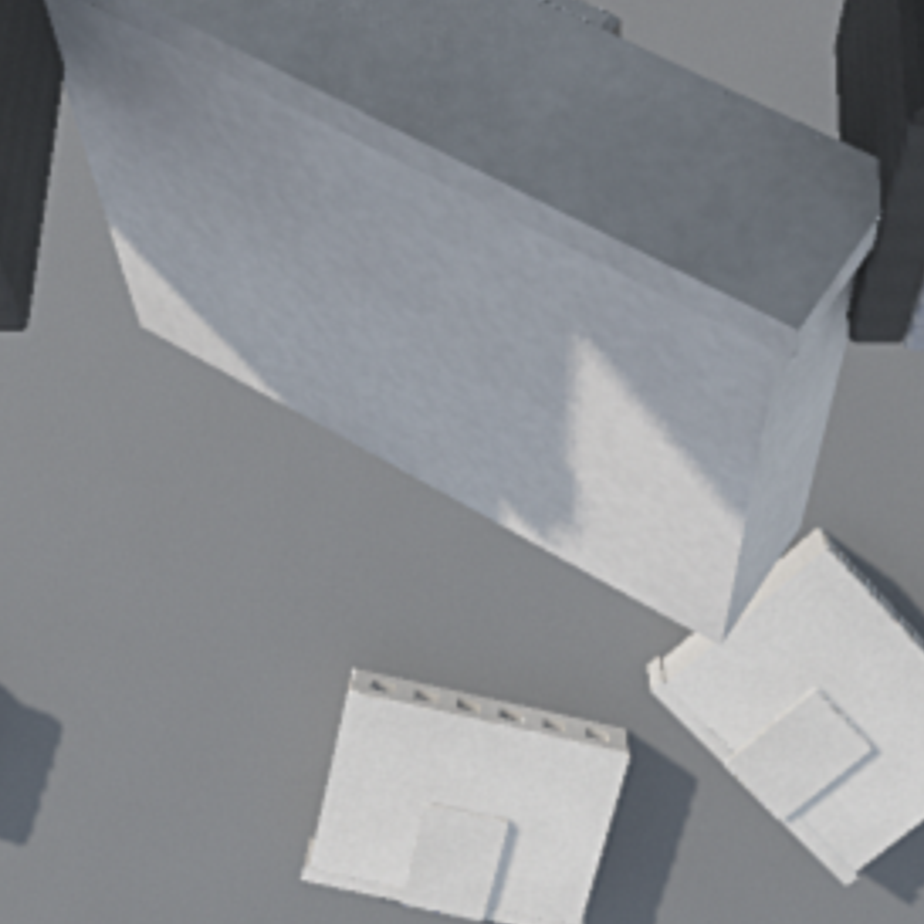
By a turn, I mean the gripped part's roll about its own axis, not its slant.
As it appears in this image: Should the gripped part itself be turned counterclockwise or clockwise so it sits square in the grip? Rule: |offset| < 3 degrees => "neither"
counterclockwise
